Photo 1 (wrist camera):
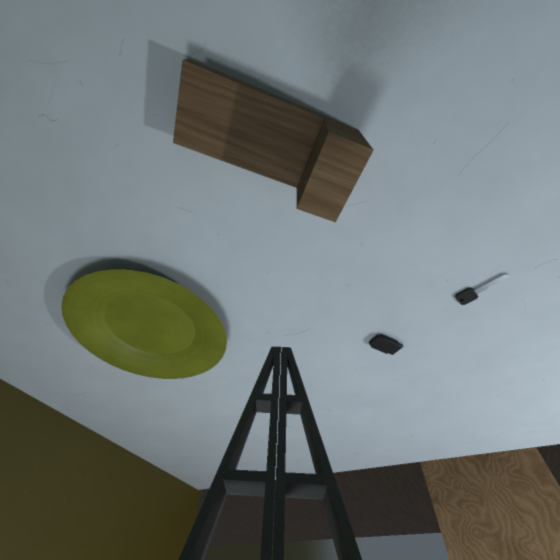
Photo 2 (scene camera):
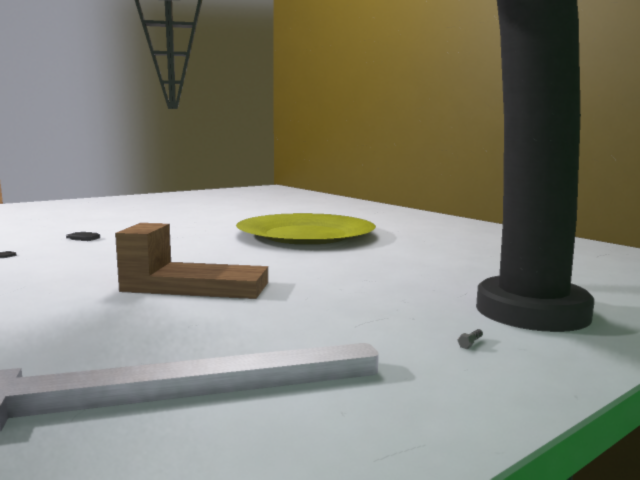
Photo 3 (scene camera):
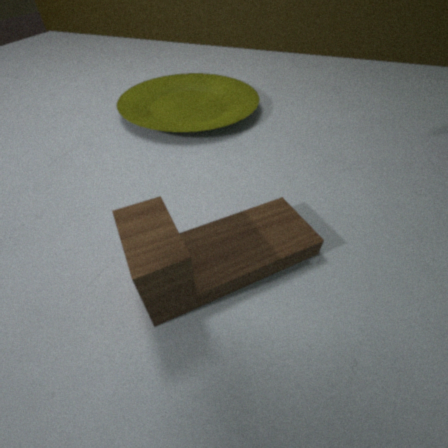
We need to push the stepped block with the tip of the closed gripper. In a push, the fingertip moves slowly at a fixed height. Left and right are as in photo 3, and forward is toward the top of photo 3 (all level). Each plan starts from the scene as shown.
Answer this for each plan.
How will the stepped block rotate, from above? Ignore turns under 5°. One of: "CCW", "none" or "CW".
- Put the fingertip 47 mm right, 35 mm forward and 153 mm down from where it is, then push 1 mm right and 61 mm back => CW
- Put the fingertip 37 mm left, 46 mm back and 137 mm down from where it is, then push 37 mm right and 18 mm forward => CW
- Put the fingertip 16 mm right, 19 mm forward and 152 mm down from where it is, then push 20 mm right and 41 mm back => CW
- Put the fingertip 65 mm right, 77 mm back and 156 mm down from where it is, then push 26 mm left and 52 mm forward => CCW
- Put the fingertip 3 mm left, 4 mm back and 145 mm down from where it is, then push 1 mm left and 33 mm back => CCW
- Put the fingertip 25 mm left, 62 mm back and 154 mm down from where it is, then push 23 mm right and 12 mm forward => none
